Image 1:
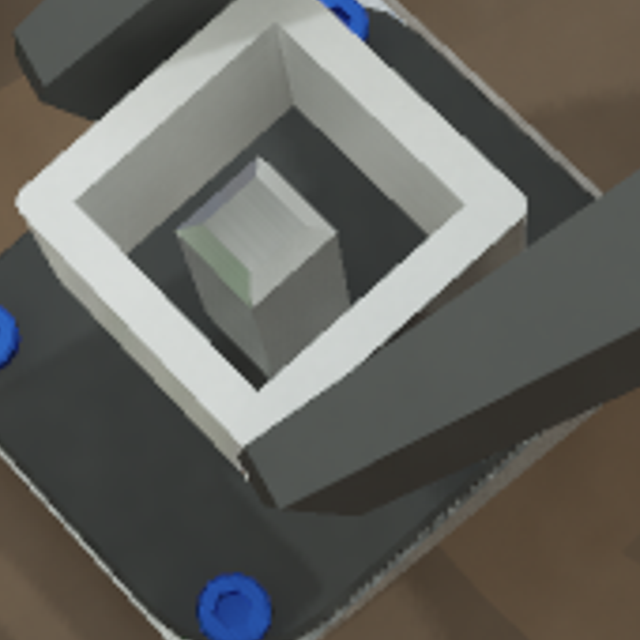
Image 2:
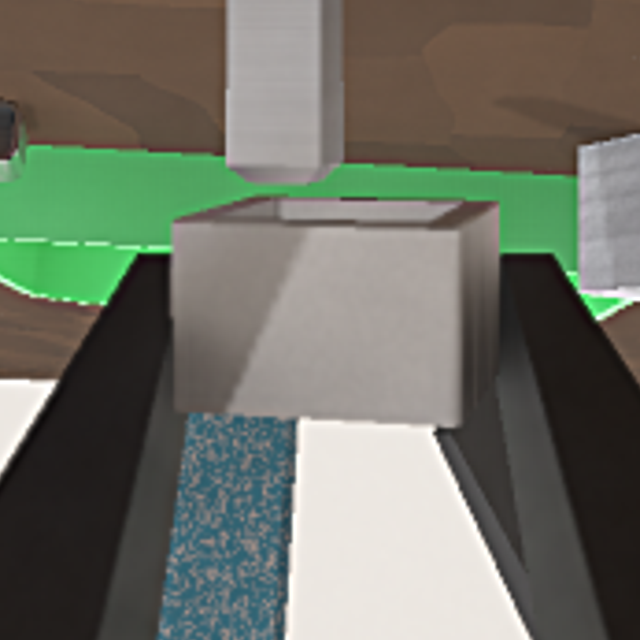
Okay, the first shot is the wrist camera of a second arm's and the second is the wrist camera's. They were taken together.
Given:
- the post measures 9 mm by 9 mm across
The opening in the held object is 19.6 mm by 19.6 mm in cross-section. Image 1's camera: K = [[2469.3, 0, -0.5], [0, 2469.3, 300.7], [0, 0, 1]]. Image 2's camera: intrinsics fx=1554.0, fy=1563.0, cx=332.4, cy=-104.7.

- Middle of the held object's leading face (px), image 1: x=286, y=273
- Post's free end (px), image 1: x=253, y=224
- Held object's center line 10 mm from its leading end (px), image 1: x=274, y=231
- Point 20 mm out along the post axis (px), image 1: x=227, y=133
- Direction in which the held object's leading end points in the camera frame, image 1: [0.19, 0.29, 0.94]
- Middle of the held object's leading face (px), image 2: x=345, y=209
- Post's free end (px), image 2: x=285, y=181
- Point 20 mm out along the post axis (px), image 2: x=285, y=399
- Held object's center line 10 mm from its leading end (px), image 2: x=345, y=317
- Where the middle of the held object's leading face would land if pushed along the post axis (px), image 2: x=344, y=181
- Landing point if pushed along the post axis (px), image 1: x=288, y=283
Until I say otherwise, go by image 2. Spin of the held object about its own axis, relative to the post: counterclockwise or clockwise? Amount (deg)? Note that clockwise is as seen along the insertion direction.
0°
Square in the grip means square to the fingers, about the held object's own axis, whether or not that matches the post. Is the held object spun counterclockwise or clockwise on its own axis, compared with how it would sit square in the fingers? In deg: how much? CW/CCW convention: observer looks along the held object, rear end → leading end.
14° counterclockwise
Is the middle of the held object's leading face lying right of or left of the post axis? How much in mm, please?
5.6 mm right
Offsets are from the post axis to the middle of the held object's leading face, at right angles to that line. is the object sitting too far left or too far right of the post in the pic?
too far right
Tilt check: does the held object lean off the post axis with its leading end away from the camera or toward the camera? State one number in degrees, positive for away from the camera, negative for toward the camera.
0
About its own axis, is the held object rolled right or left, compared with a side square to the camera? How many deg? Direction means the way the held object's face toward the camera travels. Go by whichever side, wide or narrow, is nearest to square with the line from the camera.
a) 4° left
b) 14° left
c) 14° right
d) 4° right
b
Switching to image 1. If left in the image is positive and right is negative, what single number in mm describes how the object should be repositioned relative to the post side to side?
+1.5 mm
